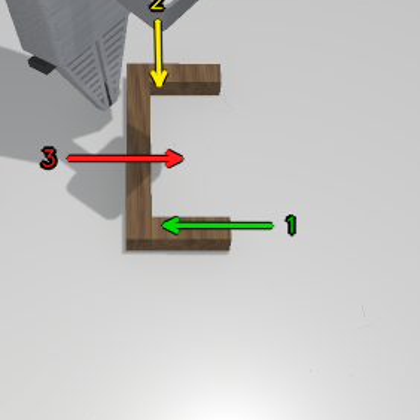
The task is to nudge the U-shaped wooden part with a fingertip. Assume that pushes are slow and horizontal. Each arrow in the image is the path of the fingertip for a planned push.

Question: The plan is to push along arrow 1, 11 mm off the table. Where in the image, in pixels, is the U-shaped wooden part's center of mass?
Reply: (158, 152)

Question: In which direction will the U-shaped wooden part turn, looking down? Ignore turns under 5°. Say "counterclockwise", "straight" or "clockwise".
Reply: clockwise
